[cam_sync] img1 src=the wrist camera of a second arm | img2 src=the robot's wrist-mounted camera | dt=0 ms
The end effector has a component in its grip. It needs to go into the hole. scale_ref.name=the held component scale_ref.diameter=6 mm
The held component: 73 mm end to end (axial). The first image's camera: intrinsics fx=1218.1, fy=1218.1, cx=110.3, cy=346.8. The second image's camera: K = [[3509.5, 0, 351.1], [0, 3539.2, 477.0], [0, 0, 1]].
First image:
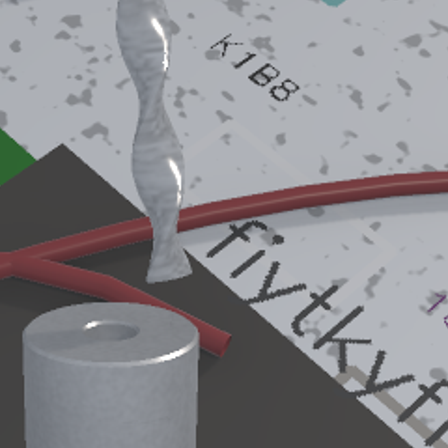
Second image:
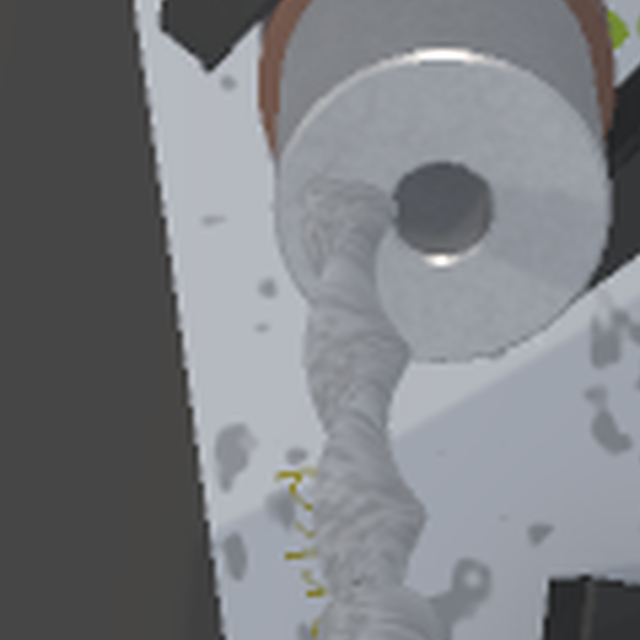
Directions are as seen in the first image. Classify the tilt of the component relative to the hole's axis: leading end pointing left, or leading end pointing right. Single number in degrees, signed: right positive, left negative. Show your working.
Leading end at (169, 276)
30 mm back along its center line: (141, 10)
If it were straight, that would be at (174, 10)
The difference has a component of 32.6 px left
At about 9.28 px/mm, that's 32.6 / 9.28 = 3.5 mm
Its rear end leans asin(3.5 / 30) = 7° that way, so its leading end points right
=> +7
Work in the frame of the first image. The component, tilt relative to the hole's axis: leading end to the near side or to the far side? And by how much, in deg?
4° to the near side
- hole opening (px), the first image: (110, 330)
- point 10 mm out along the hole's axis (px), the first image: (110, 248)
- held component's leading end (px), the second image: (347, 198)
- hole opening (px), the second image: (442, 212)
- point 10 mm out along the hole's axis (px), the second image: (444, 283)
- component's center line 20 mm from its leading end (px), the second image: (361, 391)
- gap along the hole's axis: 6.3 mm
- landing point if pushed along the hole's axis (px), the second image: (348, 155)
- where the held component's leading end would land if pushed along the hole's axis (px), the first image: (168, 327)
